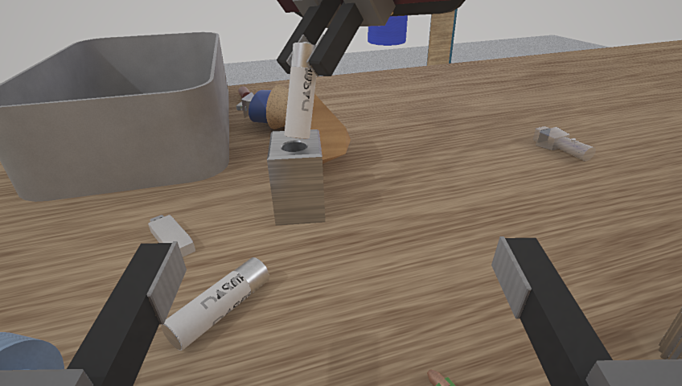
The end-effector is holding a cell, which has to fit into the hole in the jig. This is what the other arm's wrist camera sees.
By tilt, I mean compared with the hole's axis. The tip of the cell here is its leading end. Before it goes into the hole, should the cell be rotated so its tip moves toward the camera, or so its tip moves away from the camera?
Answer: It should be rotated so its tip moves away from the camera.

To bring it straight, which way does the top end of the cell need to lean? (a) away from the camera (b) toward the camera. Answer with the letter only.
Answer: b

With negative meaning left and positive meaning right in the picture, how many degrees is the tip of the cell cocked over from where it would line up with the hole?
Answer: -10.9°

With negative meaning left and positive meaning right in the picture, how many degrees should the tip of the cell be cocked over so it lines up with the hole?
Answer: 10.9°

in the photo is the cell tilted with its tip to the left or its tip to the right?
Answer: left

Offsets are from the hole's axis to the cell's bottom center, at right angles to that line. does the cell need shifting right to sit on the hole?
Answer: no
